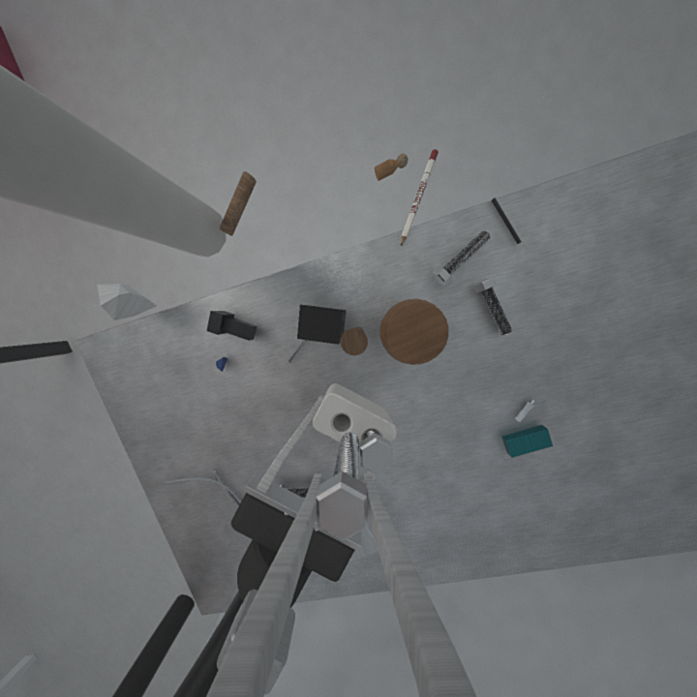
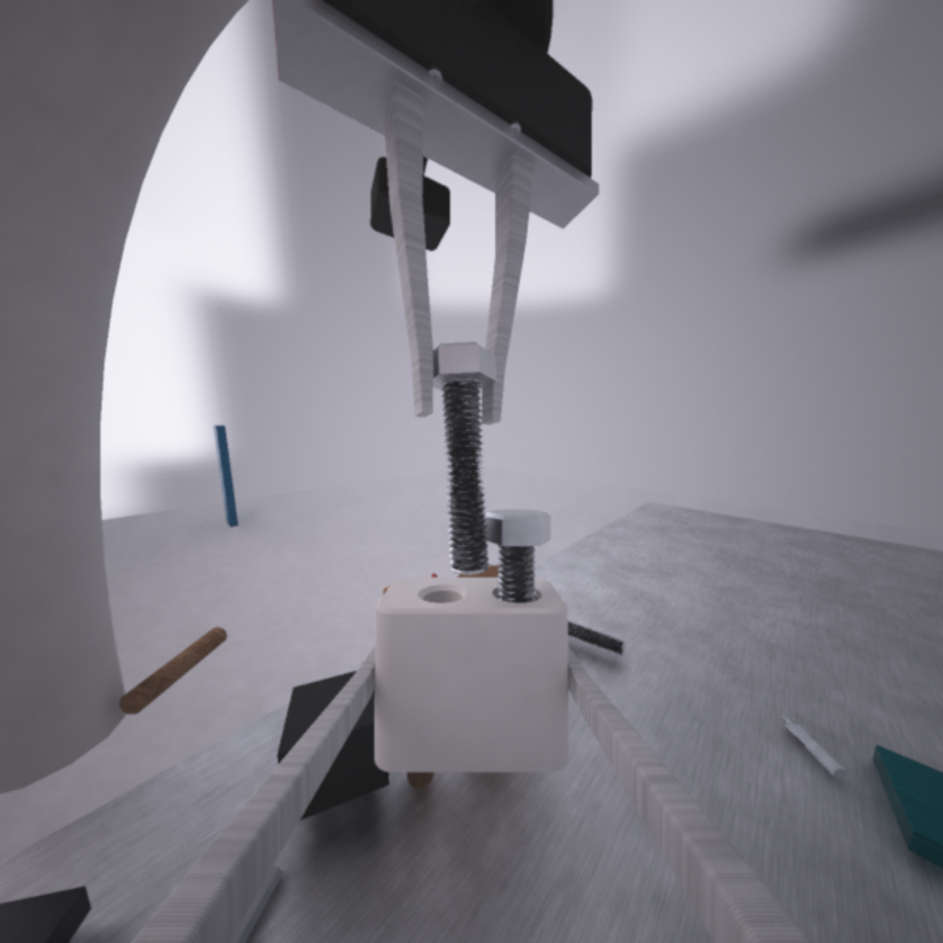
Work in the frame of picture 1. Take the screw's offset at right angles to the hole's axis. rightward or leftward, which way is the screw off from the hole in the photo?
rightward

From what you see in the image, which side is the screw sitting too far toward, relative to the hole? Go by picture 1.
The right

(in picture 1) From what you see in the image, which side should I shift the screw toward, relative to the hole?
The left

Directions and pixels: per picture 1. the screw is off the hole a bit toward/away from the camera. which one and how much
away, 10.8 mm

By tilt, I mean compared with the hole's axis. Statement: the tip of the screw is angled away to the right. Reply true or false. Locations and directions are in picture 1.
true
